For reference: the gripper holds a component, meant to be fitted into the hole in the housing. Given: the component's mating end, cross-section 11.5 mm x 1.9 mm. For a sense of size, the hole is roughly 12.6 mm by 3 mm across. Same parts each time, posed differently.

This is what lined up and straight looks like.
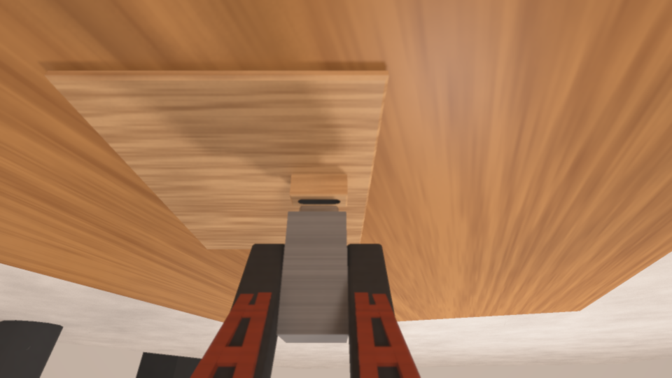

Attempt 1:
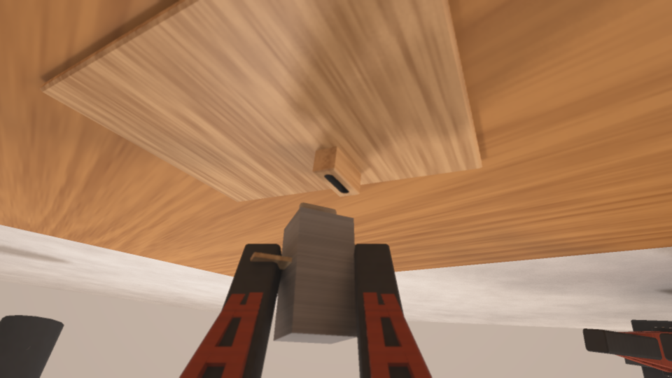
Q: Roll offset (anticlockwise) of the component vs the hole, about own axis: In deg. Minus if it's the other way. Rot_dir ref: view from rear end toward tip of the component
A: 38
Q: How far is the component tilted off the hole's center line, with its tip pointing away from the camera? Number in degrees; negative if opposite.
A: 7
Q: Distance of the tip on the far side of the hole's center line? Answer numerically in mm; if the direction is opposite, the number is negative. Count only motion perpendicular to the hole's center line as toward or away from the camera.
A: 2.9
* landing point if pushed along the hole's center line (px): (321, 186)
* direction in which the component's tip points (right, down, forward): [0.00, -0.85, 0.53]

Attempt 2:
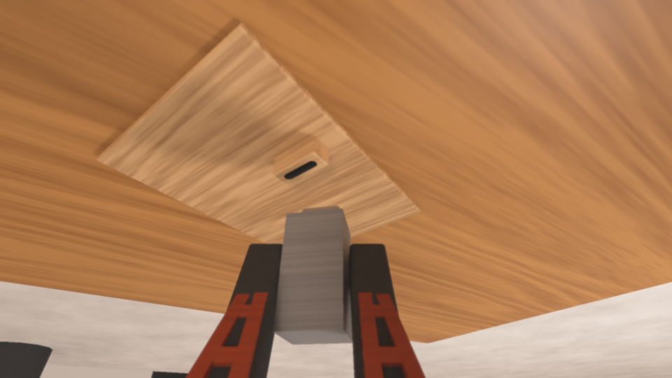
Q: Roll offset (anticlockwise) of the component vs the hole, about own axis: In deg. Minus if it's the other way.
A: -26
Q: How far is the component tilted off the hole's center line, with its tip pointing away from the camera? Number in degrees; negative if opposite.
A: -1
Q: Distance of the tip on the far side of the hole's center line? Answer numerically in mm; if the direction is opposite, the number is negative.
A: 3.1
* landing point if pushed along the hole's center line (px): (321, 177)
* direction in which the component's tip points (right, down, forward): [0.01, -0.81, 0.59]

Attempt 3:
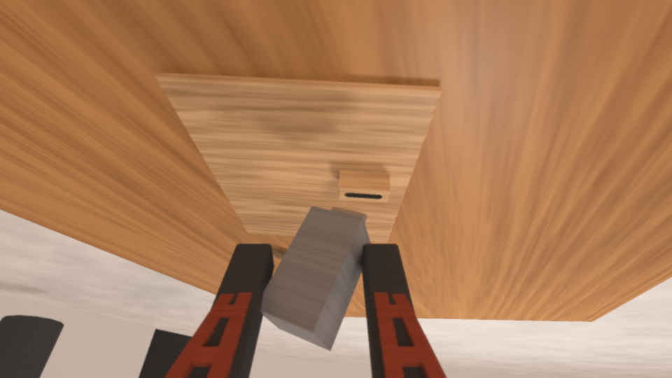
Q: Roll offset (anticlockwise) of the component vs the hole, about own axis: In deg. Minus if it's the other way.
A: 16
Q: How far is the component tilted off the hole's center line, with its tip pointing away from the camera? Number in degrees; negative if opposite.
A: 4
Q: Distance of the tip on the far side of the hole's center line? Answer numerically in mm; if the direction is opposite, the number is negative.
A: -8.7
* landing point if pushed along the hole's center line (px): (351, 180)
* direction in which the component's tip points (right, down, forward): [0.39, -0.75, 0.53]

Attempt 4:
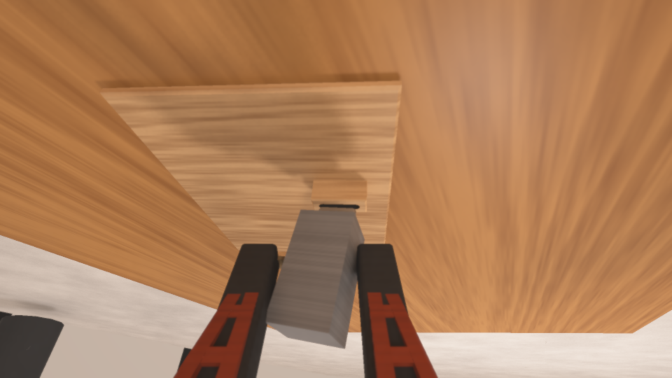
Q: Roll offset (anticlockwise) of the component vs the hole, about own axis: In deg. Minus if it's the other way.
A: 10
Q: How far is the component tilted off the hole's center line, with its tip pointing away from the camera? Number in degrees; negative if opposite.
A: 2
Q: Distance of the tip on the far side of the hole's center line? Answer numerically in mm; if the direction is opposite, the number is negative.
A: -2.9
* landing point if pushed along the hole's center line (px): (338, 201)
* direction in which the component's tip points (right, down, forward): [0.21, -0.80, 0.57]

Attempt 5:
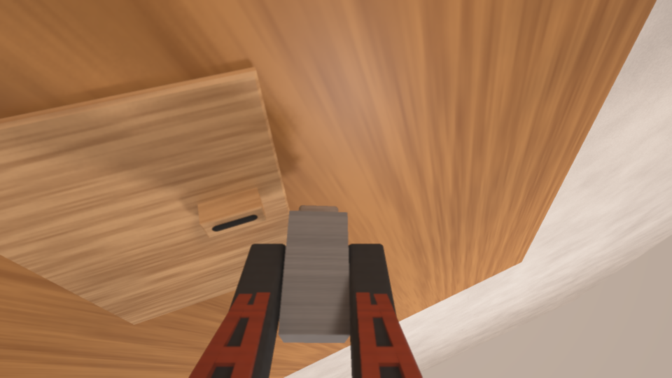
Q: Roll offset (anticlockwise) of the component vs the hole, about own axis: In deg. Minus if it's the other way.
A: -4
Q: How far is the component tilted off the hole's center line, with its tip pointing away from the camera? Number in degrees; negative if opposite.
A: -6
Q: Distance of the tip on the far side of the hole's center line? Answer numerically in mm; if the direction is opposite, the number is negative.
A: 1.6
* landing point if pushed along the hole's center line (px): (316, 202)
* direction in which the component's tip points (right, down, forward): [0.00, -0.85, 0.53]

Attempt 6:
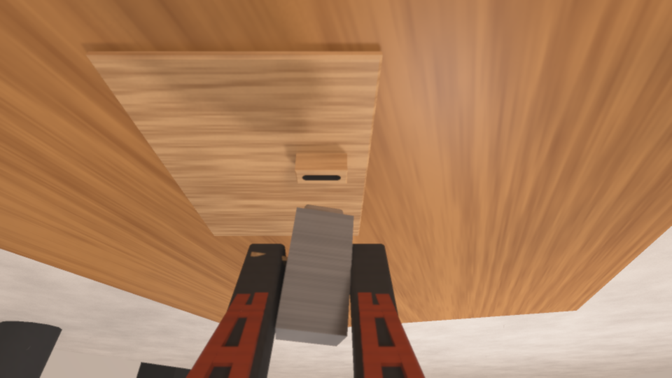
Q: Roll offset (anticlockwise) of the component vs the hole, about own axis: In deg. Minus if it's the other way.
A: -9
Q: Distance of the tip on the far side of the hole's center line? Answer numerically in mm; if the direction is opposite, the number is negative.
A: -2.5
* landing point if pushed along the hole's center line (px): (325, 173)
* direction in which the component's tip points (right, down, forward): [0.08, -0.82, 0.57]

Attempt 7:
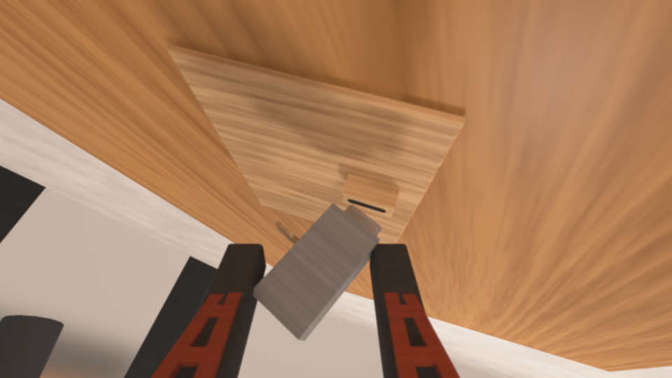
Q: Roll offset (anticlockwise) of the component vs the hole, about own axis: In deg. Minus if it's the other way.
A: 0
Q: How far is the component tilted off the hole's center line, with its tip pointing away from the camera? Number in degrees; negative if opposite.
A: 1
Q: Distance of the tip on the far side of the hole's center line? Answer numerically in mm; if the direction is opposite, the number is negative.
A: -7.4
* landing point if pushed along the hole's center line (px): (372, 197)
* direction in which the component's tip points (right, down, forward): [0.65, -0.68, 0.34]
